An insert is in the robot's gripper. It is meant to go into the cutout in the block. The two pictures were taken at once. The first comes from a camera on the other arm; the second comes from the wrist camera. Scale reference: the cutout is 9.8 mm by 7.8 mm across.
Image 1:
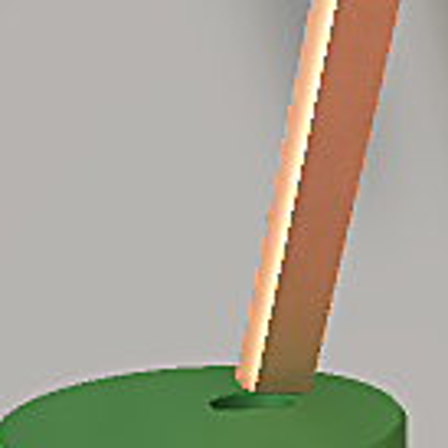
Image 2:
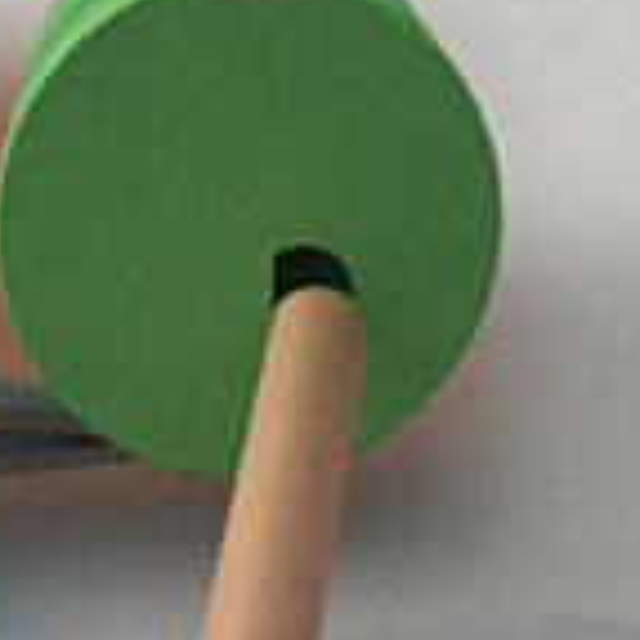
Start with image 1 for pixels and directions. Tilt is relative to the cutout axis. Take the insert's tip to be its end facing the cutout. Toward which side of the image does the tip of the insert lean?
Left
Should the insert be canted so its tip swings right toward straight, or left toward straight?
Right
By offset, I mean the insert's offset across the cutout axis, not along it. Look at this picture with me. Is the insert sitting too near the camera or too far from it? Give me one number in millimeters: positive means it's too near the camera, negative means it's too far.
-1.3 mm
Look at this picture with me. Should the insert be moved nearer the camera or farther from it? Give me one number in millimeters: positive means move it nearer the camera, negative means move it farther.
+1.3 mm
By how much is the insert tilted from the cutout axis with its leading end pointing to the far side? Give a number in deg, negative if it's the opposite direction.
10
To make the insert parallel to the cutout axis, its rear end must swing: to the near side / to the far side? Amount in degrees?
far side, 10°
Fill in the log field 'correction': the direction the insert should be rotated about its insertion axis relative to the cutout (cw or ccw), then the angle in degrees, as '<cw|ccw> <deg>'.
cw 25
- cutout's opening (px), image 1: (252, 401)
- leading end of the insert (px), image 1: (273, 383)
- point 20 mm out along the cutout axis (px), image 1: (244, 234)
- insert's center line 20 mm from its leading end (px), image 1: (306, 227)
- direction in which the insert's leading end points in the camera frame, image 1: [-0.25, 0.87, 0.43]
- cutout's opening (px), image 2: (303, 298)
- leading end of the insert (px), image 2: (318, 331)
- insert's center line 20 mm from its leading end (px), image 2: (296, 448)
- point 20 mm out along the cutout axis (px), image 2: (318, 362)
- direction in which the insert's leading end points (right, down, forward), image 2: [0.16, -0.67, 0.72]
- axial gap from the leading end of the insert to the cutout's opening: 1.8 mm
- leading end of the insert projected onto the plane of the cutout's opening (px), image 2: (317, 325)
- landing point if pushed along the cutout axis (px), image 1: (273, 398)
